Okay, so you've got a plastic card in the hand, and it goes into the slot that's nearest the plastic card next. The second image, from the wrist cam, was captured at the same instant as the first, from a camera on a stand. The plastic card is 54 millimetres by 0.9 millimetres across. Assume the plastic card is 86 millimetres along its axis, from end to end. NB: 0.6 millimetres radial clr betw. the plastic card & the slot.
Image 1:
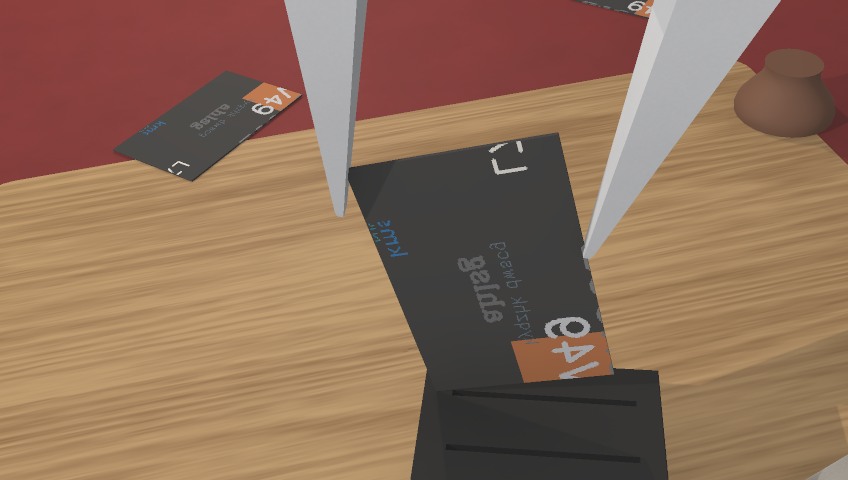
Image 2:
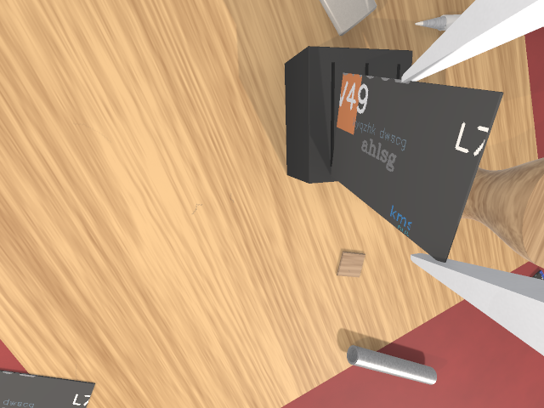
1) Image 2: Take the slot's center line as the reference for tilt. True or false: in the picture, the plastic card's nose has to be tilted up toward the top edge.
False
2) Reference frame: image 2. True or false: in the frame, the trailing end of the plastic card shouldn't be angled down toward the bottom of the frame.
True
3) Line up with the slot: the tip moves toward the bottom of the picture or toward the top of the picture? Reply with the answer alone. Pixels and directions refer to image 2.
Up
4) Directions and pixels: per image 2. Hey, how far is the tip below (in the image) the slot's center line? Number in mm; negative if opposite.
6
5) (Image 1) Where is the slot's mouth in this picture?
(543, 398)
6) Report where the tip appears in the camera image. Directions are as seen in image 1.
(522, 382)
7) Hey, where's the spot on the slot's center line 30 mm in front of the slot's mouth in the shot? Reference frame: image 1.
(546, 329)
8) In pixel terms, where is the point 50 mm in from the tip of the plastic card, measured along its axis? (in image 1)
(483, 259)
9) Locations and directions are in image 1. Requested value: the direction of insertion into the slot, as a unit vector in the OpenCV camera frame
[0.06, 0.75, 0.65]
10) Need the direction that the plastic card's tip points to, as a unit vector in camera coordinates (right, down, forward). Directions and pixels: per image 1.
[0.28, 0.74, 0.60]
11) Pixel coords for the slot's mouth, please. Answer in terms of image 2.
(332, 116)
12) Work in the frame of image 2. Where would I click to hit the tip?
(337, 127)
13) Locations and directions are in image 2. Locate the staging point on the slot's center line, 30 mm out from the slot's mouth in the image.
(362, 112)
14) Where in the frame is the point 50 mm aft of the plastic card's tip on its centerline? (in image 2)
(394, 154)
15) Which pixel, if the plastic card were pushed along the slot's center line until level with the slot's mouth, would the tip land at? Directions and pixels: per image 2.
(331, 127)
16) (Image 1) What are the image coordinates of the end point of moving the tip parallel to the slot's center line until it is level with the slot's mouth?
(522, 395)
